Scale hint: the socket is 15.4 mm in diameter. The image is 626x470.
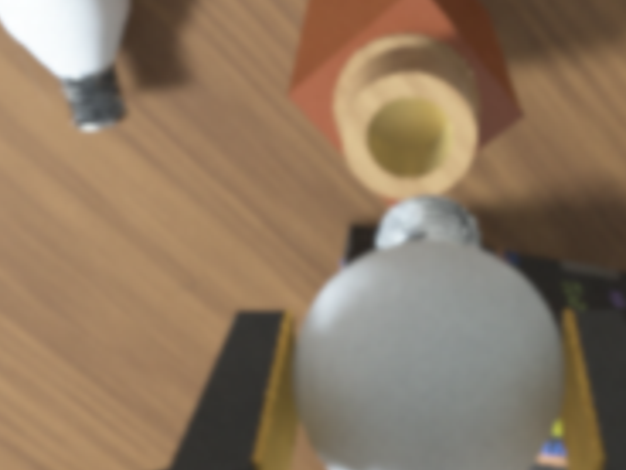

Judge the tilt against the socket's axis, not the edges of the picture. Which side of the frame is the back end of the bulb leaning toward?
Left

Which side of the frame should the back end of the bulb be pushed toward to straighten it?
Right

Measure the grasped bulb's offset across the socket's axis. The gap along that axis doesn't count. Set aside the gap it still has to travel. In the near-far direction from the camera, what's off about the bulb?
It's too near the camera.

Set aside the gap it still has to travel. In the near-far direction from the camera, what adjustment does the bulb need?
Move it farther from the camera.

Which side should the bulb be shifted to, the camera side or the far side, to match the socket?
The far side, 4 mm.

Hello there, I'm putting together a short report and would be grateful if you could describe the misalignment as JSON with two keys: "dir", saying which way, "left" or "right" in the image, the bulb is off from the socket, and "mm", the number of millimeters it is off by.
{"dir": "right", "mm": 2}

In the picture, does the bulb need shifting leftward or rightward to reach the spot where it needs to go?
It needs shifting leftward.

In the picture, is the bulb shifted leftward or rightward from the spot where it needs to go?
It's shifted rightward.
